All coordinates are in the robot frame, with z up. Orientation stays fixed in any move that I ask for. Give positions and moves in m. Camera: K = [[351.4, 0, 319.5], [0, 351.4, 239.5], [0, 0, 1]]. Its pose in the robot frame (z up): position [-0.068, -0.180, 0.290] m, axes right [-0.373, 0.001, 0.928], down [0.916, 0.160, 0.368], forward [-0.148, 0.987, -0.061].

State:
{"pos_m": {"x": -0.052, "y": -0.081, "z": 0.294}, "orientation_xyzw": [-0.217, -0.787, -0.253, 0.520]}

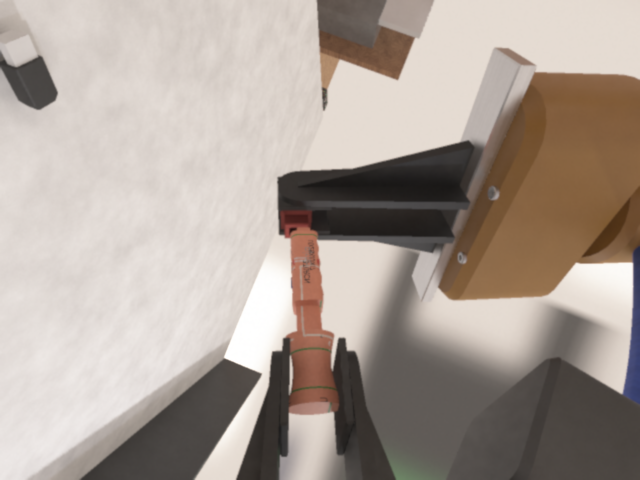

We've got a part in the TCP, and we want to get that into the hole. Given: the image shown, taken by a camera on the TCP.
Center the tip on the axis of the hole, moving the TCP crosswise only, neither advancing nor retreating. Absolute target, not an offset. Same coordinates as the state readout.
{"x": -0.050, "y": -0.079, "z": 0.292}
